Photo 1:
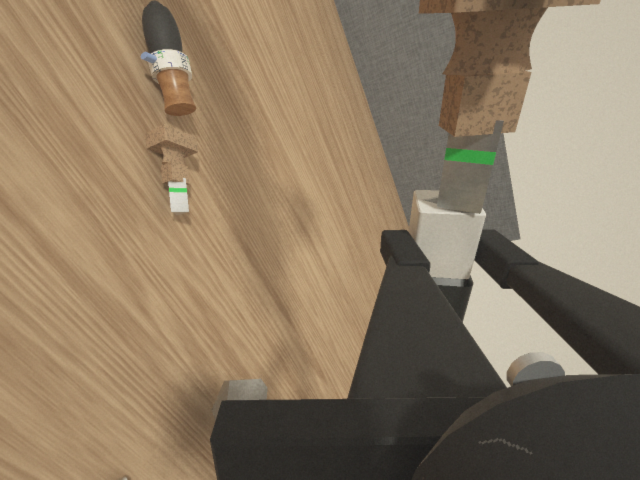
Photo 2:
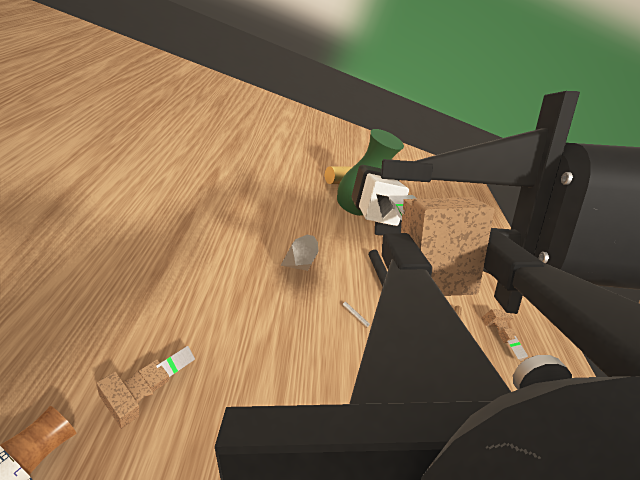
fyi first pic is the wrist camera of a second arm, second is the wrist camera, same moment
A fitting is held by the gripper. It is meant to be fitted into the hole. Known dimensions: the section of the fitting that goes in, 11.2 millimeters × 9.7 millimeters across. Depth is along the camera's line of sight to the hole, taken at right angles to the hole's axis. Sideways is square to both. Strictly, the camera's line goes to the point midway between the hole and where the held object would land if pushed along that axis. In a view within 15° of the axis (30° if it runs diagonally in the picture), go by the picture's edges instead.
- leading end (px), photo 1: (459, 205)
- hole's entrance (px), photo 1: (447, 200)
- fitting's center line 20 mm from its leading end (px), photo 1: (474, 132)
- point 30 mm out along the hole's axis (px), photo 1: (469, 88)
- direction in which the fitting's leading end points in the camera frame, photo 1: [0.05, 0.83, 0.55]
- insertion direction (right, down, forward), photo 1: [0.02, 0.85, 0.52]
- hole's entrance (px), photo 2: (387, 204)
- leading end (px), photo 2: (399, 202)
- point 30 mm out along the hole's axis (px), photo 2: (404, 224)
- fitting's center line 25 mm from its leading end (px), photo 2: (418, 220)
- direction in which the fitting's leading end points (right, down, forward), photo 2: [-0.06, -0.37, 0.93]
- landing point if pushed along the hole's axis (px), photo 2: (398, 201)
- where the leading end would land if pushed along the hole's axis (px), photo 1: (458, 208)

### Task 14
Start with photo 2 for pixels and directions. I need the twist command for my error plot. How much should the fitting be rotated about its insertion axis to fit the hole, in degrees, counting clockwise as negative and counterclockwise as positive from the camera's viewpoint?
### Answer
-13°

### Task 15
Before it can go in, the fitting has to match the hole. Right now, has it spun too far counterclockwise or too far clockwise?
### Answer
counterclockwise

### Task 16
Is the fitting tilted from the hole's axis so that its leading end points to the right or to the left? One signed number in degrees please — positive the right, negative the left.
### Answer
-2

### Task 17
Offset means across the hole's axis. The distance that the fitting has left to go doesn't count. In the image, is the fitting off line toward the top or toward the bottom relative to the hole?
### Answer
Toward the top

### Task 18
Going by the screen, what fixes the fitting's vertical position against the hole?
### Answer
Bring it lower

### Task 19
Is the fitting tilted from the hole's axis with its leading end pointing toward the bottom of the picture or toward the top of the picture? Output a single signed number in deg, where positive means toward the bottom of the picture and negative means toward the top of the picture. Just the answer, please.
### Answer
-2

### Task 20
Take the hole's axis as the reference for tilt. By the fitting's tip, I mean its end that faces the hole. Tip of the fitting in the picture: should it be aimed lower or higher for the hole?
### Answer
lower

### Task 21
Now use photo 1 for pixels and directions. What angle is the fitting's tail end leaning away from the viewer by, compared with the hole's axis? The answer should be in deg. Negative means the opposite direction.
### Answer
-3

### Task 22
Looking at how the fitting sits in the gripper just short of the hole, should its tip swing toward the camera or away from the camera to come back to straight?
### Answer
Its tip should swing 3° toward the camera.
